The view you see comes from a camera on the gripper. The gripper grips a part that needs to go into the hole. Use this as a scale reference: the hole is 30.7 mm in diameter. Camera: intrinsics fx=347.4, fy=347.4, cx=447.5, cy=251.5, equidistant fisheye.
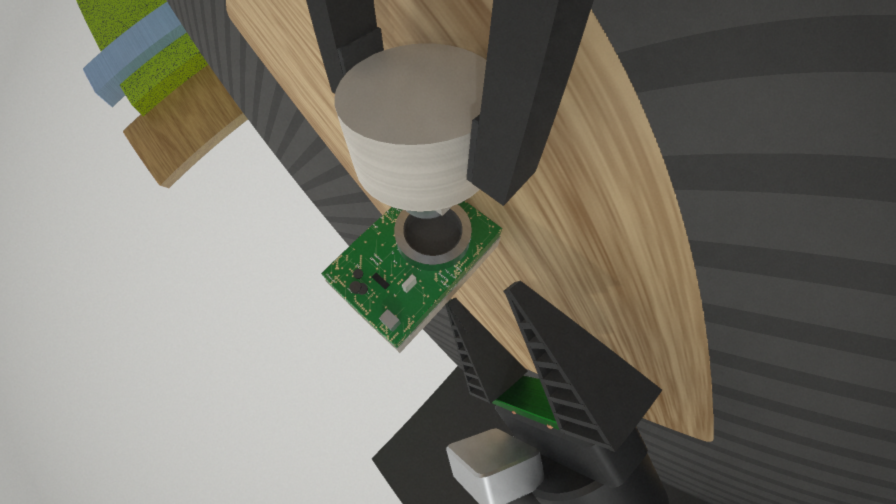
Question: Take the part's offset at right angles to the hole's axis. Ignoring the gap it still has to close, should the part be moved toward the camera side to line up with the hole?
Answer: Yes

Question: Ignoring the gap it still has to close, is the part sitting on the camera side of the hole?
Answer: No

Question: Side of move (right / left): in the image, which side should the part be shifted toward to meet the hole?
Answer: Right
